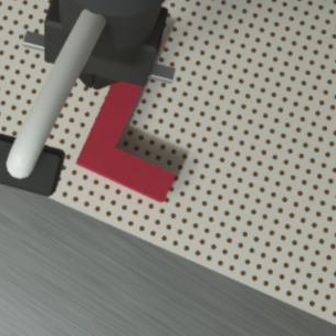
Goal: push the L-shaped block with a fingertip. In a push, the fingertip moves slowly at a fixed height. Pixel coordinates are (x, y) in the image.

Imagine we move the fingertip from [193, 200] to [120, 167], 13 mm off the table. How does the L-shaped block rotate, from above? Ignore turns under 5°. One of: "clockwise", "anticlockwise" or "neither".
clockwise
